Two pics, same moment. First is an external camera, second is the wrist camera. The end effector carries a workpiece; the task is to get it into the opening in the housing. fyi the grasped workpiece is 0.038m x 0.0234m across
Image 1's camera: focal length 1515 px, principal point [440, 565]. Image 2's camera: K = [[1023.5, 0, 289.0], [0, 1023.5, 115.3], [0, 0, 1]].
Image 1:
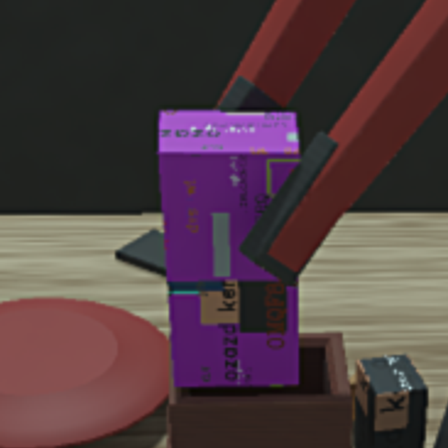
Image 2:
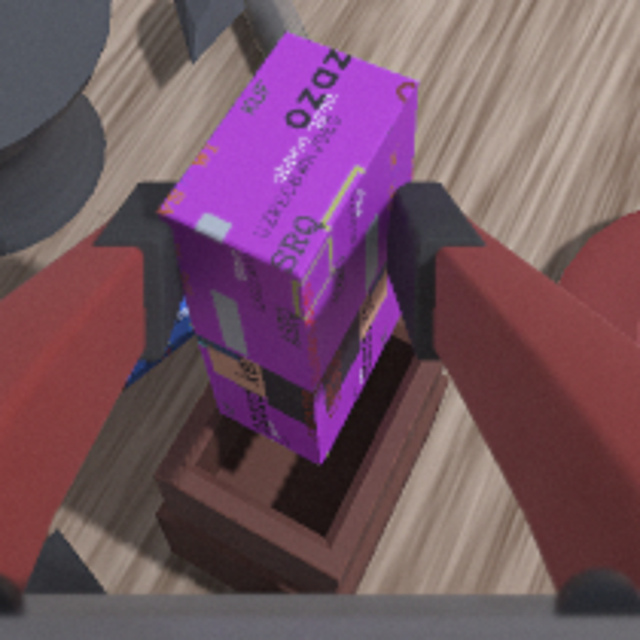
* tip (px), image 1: [235, 364]
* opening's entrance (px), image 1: [258, 366]
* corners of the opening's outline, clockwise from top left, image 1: [187, 342], [325, 341], [332, 391], [188, 393]
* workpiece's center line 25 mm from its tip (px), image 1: [233, 296]
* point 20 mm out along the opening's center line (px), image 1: [258, 311]
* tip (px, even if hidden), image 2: [314, 359]
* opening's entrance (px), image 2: [310, 401]
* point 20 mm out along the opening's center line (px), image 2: [312, 366]
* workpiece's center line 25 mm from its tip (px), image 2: [308, 306]
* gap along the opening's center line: 2.9 mm
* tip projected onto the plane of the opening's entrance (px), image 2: [313, 365]
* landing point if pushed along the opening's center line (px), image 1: [235, 371]
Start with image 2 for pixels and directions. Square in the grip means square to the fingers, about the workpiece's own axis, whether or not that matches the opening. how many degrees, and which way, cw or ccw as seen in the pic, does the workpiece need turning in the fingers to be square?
29° ccw
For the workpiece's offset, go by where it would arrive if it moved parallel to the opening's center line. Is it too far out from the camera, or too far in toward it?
Too far out from the camera, 7.9 mm.
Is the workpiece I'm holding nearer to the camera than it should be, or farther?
It's farther than it should be.
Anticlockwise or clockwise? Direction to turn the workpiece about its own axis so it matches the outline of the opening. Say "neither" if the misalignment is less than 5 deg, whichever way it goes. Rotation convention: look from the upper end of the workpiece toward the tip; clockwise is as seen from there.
neither
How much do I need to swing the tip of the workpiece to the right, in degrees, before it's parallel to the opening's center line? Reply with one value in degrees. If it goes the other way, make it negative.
-4
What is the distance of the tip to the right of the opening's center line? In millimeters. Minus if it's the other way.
+0.3
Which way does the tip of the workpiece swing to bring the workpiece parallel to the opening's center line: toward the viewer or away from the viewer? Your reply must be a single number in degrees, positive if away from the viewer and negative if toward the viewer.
+2
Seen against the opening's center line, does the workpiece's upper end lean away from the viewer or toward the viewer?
away
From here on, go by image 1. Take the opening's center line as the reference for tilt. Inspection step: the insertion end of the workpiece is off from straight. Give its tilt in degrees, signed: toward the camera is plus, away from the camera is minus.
-4°
